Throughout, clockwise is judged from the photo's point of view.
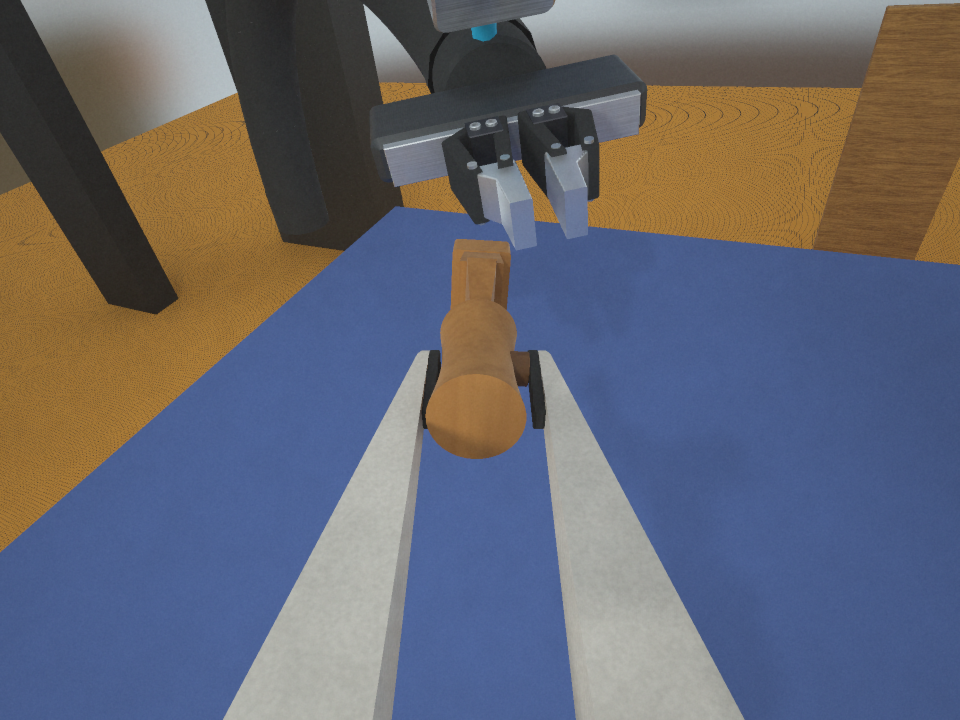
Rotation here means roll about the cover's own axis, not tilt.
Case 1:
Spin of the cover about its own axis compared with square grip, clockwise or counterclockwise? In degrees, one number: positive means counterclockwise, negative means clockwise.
-3
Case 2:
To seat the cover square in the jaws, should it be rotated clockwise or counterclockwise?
counterclockwise
